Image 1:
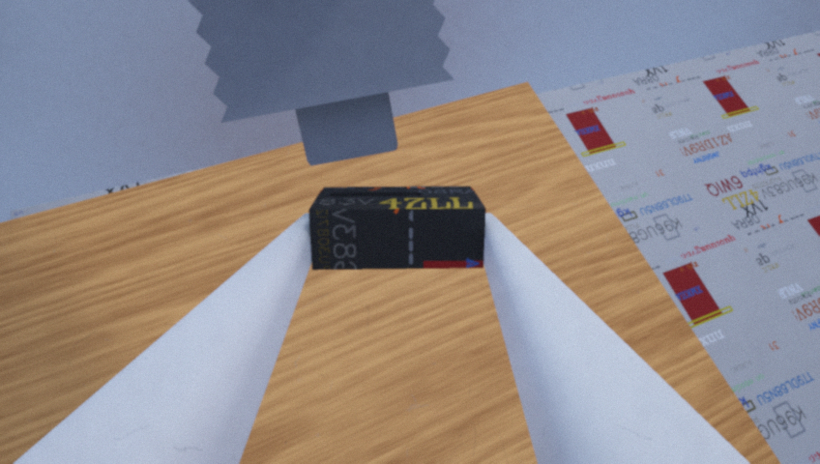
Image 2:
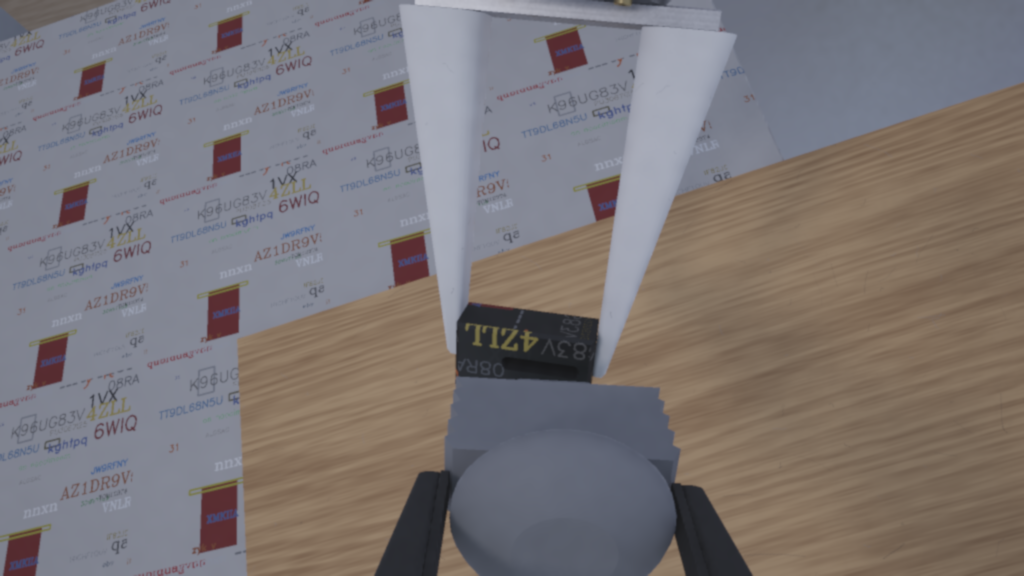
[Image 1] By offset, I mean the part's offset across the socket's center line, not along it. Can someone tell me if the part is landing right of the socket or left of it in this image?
It's landing left of it.
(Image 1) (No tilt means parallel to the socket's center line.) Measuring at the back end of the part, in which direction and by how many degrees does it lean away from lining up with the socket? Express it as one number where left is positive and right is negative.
+10°
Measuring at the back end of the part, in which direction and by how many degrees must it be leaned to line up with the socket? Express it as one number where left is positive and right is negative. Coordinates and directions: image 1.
-10°
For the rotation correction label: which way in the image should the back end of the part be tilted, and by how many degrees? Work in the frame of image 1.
Right, 10°
